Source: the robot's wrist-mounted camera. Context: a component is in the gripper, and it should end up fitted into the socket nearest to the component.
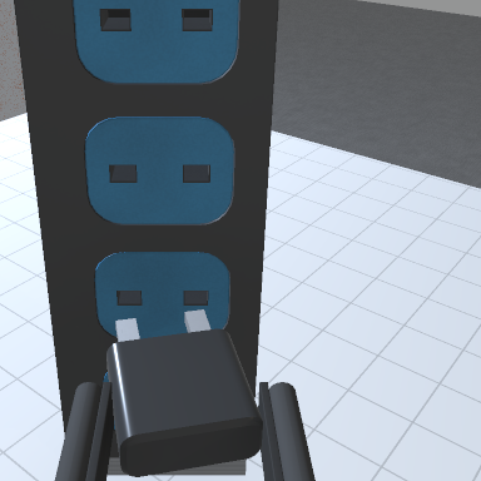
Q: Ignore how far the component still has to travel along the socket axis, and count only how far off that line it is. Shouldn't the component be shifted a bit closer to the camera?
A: Yes

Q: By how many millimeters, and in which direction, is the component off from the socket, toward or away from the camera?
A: 0.9 mm away from the camera

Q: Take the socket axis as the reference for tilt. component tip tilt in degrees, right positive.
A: -12
